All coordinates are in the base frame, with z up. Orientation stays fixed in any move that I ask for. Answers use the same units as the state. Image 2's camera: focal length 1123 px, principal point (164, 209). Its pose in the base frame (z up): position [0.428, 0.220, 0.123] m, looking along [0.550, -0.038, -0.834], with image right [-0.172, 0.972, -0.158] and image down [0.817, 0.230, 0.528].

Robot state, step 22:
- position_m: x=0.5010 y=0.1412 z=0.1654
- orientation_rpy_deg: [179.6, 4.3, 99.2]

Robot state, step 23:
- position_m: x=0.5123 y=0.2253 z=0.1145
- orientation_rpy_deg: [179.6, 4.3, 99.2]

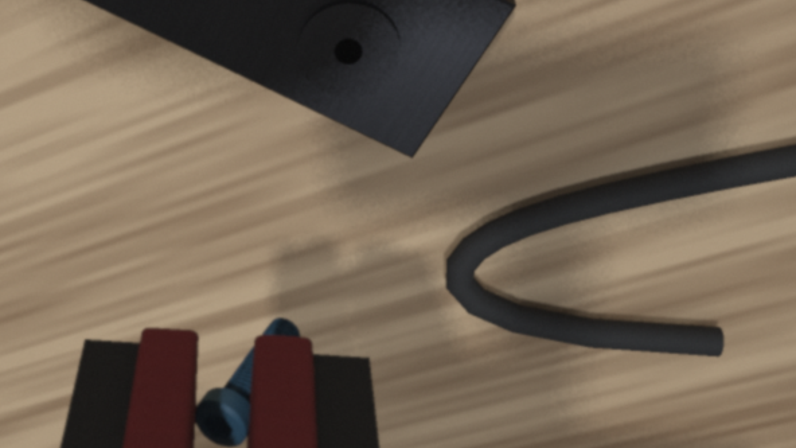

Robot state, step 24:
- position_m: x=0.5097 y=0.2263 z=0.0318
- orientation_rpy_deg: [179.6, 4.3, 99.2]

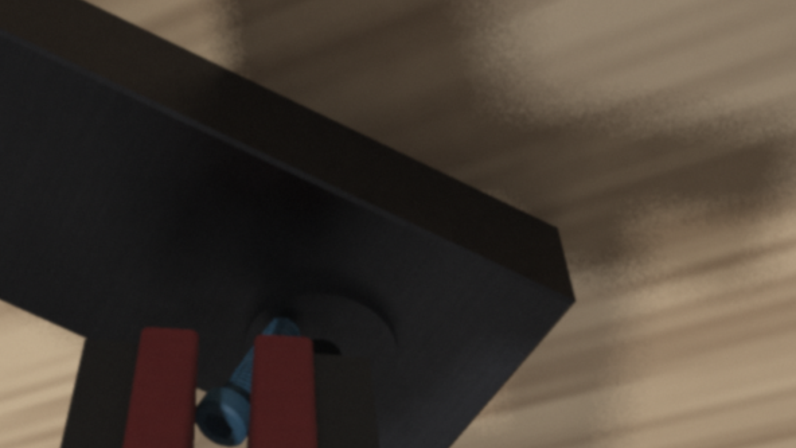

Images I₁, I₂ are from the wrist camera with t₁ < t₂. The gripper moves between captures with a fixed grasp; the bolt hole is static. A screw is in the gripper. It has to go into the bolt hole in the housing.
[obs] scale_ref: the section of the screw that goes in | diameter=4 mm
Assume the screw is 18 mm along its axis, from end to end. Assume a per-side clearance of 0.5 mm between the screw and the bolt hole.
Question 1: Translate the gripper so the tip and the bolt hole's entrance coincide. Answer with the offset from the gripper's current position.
x=0.0030 y=0.0049 z=-0.0008
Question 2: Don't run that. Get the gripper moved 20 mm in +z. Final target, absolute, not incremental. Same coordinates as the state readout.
x=0.5097 y=0.2263 z=0.0518
